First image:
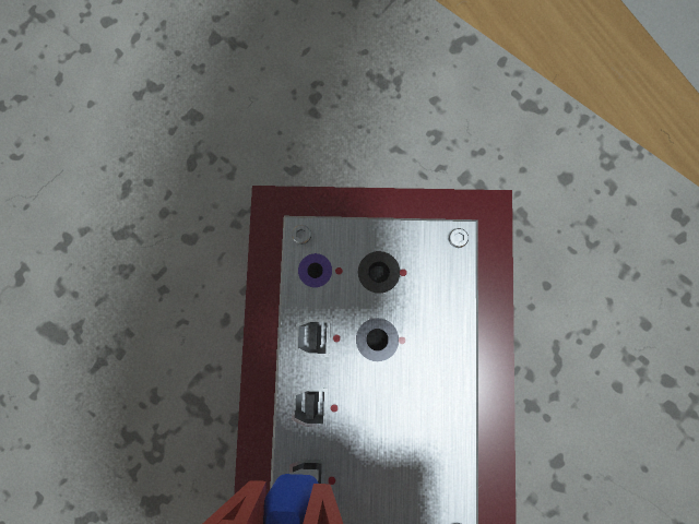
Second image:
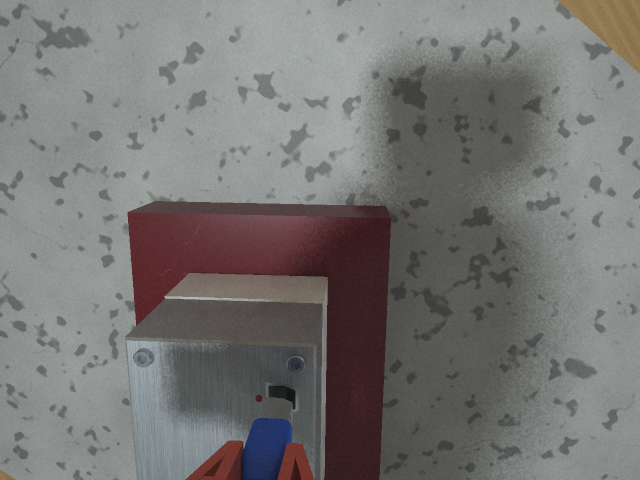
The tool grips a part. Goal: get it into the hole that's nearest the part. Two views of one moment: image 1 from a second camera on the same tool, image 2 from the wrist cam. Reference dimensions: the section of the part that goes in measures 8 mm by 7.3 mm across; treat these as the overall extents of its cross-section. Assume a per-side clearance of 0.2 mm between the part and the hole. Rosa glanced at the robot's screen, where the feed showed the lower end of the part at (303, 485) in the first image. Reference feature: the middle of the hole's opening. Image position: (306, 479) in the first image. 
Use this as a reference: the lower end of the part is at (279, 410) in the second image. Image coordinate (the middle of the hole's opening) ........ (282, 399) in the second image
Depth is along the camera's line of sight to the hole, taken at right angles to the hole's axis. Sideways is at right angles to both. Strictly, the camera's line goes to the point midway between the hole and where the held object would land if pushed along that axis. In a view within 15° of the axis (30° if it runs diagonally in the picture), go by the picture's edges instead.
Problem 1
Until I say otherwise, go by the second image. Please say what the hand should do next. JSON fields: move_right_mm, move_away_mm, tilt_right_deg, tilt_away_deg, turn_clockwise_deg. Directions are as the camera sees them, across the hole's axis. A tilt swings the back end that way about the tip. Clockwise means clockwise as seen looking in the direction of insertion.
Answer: {"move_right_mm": -0.1, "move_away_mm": 0.0, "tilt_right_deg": 0, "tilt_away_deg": 0, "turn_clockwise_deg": 0}
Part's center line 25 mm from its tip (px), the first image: (287, 522)
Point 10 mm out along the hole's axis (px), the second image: (276, 420)
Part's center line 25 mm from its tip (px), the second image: (262, 475)
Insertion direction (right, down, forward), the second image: [0.05, -0.22, 0.97]
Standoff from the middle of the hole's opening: 5.6 mm
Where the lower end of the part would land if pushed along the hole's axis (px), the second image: (282, 399)
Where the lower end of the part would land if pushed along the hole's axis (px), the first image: (306, 479)
